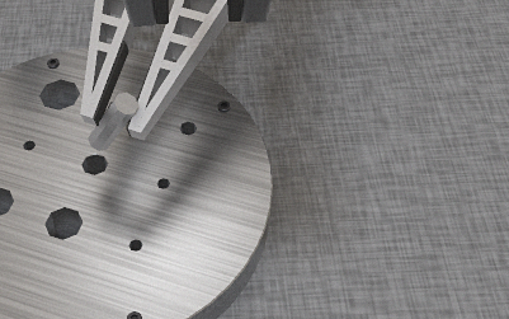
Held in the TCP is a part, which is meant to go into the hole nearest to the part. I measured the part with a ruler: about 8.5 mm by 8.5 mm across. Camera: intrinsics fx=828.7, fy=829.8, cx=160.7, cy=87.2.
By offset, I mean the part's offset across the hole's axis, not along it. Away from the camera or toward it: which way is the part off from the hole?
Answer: toward
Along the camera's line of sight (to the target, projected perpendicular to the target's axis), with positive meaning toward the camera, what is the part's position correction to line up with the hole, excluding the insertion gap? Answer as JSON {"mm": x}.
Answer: {"mm": -4.0}
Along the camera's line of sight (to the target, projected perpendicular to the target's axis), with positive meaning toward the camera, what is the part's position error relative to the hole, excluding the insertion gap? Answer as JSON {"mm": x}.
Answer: {"mm": 4.0}
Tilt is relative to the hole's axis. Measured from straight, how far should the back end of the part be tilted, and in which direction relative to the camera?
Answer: 15°, away from the camera
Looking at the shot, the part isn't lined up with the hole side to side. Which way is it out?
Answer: Right
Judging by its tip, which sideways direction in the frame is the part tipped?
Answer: Left
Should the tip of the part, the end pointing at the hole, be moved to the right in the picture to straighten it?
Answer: Yes
